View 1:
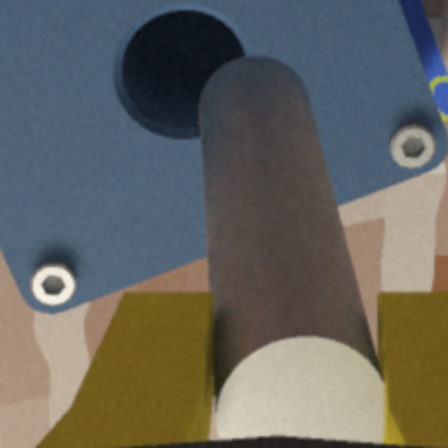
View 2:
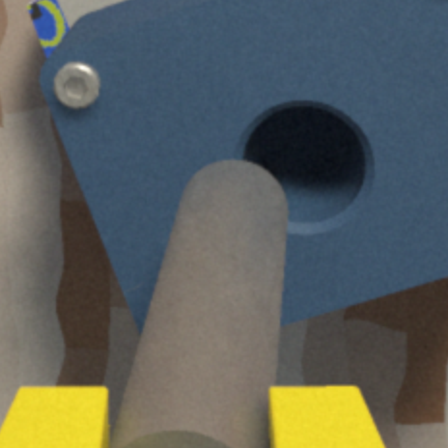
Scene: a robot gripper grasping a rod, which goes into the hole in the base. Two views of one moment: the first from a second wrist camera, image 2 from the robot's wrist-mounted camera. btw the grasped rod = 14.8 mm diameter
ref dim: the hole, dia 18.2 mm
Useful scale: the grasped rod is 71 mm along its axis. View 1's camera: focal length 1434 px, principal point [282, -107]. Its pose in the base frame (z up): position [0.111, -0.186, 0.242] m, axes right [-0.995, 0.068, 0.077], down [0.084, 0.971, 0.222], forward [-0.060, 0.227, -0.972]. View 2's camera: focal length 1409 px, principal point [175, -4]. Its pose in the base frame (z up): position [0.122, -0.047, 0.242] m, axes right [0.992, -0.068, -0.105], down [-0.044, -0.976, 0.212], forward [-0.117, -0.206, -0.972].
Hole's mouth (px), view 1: [184, 72]
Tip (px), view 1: [254, 108]
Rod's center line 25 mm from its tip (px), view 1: [267, 187]
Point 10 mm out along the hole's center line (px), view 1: [185, 97]
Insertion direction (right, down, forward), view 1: [-0.08, -0.22, 0.97]
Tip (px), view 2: [233, 211]
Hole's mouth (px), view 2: [303, 168]
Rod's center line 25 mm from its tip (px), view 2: [220, 287]
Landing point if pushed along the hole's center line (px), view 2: [241, 170]
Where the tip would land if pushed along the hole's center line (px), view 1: [247, 65]

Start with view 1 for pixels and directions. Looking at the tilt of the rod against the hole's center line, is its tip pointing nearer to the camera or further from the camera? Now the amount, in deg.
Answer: 0.0°

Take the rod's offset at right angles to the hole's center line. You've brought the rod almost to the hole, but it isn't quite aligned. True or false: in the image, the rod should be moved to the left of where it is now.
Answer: True

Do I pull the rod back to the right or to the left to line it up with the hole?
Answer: left
